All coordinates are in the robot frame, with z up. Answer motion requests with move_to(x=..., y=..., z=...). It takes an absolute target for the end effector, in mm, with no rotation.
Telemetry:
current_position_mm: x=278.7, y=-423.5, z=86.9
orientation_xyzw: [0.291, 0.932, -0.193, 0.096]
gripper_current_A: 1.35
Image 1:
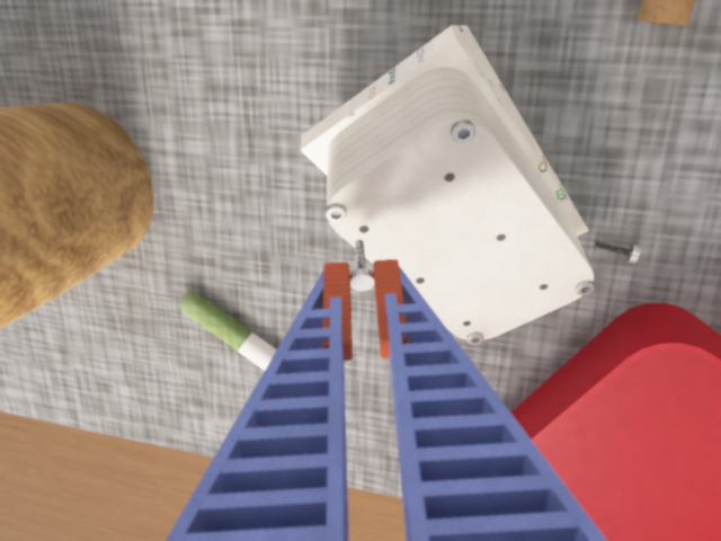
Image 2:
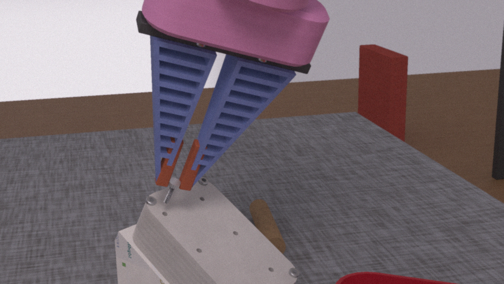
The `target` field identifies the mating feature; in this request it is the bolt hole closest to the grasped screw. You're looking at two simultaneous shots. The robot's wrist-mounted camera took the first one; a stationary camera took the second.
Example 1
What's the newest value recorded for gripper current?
1.35 A

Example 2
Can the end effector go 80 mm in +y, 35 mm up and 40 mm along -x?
move_to(x=238.7, y=-343.5, z=121.9)
